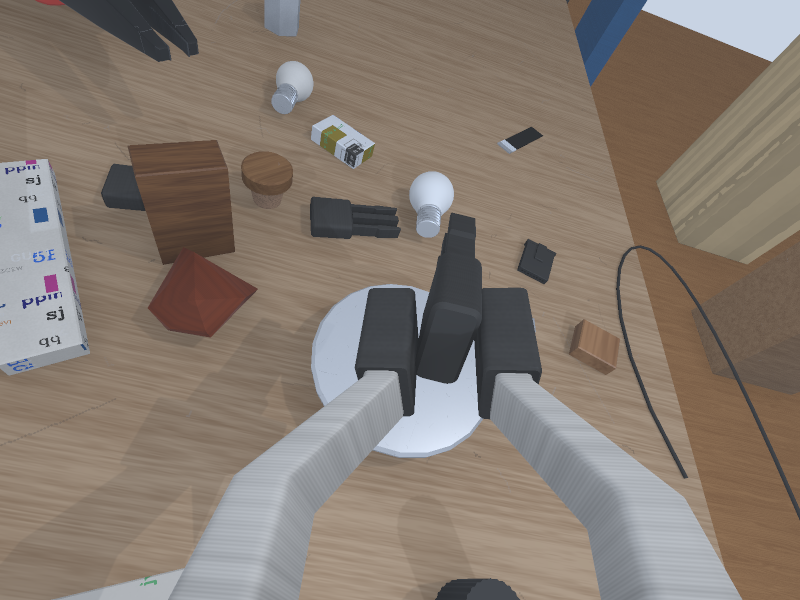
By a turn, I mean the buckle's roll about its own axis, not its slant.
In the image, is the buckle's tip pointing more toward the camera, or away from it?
Away

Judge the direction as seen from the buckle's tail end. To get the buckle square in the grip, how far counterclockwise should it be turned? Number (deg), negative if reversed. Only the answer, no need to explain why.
+14

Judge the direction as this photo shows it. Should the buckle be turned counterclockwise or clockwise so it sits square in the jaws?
Counterclockwise

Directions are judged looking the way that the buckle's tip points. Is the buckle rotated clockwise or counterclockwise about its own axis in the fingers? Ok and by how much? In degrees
14° clockwise
